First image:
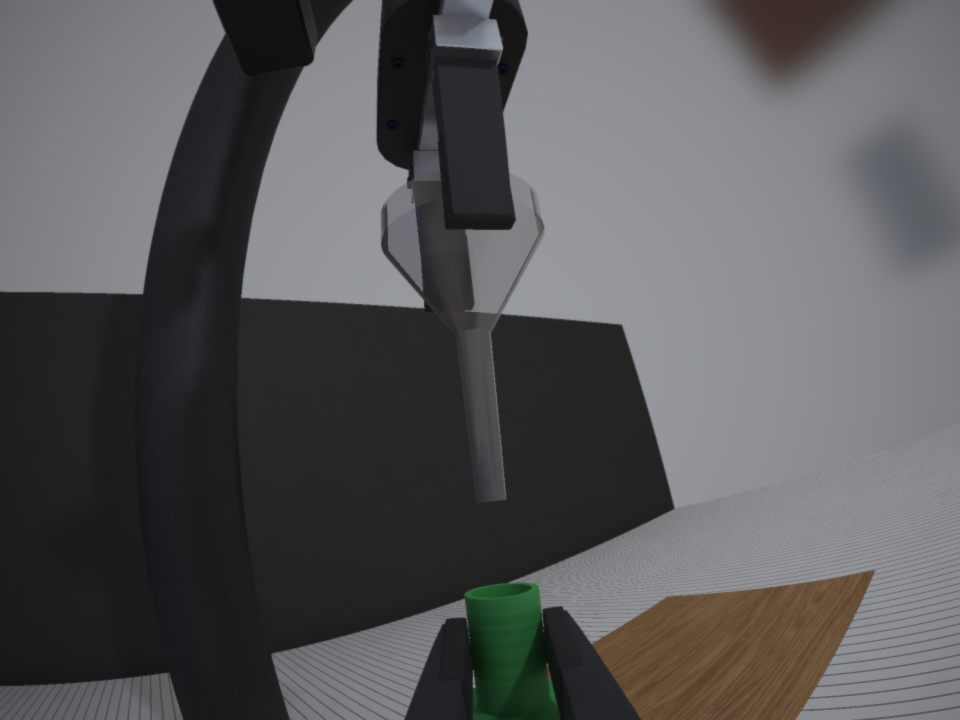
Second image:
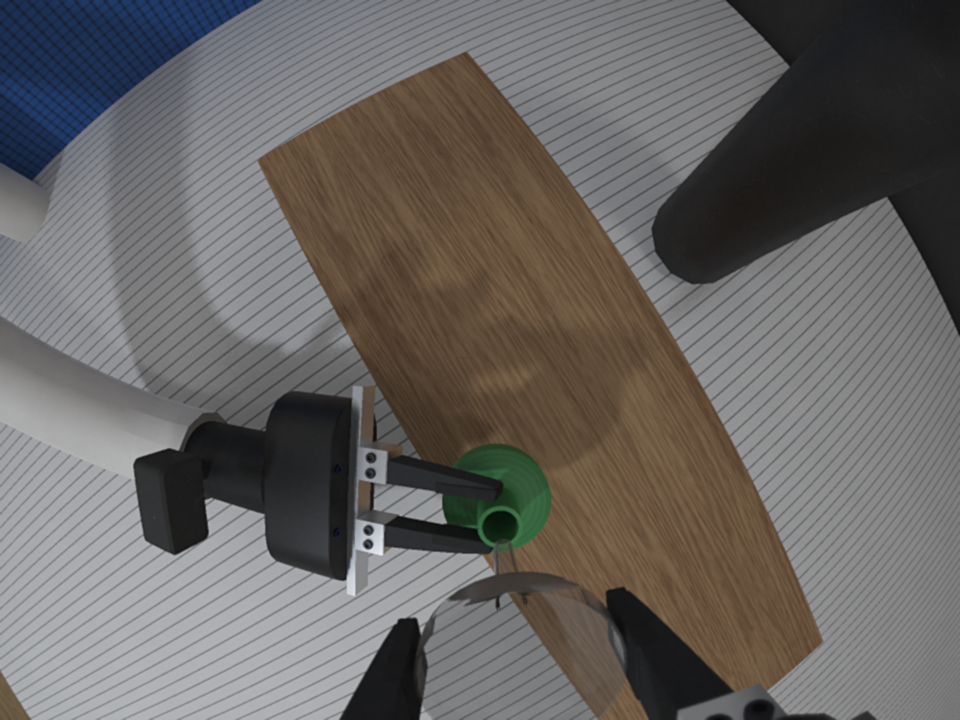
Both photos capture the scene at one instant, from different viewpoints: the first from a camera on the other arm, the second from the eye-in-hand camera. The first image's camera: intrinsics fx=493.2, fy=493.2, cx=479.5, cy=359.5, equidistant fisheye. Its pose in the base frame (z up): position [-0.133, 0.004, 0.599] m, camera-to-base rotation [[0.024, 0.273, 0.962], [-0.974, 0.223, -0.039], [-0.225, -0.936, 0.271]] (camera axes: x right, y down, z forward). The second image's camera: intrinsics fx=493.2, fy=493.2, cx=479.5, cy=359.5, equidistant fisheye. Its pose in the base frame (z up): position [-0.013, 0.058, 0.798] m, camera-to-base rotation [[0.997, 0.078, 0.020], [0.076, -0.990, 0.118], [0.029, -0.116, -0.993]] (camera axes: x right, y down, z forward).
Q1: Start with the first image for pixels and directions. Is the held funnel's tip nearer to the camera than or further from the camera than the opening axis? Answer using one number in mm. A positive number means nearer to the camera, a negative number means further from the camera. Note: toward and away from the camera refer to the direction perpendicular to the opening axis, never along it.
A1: 0
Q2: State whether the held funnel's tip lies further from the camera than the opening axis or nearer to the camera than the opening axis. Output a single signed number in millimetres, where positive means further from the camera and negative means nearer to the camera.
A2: 0
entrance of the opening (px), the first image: (501, 590)
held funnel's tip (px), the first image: (491, 501)
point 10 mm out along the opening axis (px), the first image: (497, 556)
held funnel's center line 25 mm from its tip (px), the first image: (482, 413)
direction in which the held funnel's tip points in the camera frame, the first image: [0.11, 0.96, -0.26]
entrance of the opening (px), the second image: (500, 527)
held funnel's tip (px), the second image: (503, 548)
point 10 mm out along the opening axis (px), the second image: (501, 534)
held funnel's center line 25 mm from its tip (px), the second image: (506, 573)
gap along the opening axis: 26 mm
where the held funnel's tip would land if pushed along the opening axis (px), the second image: (500, 527)
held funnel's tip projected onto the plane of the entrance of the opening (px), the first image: (501, 590)
